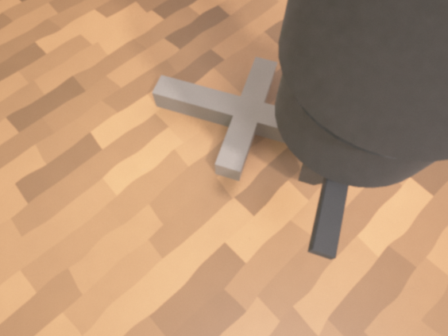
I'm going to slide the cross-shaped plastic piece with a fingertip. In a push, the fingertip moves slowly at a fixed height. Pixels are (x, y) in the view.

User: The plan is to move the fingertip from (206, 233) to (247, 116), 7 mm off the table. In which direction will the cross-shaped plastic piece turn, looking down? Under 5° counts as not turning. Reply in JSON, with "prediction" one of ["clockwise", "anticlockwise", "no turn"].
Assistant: {"prediction": "no turn"}
